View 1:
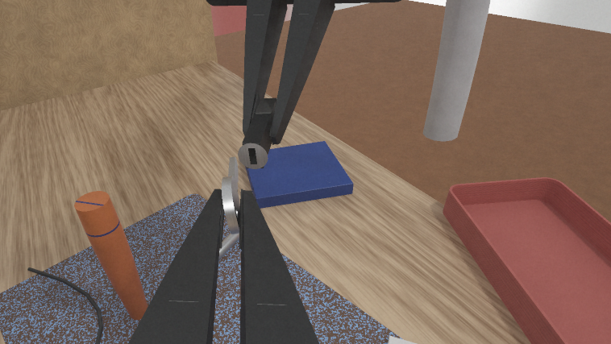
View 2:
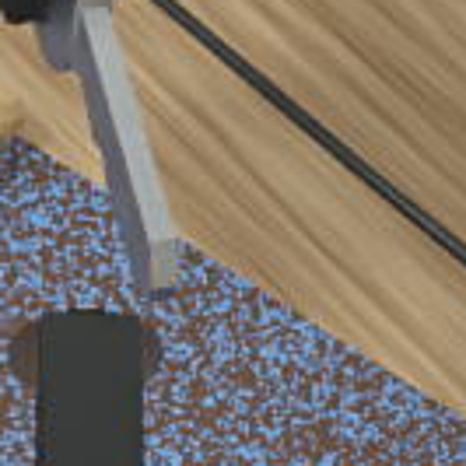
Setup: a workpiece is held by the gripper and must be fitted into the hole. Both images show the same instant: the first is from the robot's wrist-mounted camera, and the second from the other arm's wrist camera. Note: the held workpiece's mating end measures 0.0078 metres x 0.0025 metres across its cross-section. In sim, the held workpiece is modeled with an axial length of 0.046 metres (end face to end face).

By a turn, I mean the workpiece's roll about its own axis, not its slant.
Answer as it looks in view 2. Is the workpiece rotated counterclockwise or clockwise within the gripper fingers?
clockwise
